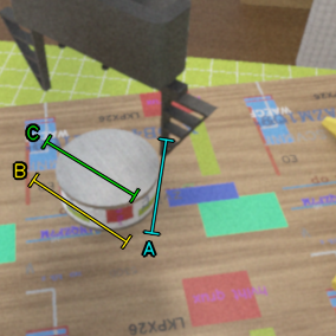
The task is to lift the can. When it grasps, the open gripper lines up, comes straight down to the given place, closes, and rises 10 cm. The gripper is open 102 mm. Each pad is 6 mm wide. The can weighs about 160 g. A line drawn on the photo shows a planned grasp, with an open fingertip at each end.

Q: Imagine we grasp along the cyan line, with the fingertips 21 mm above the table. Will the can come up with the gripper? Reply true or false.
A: false
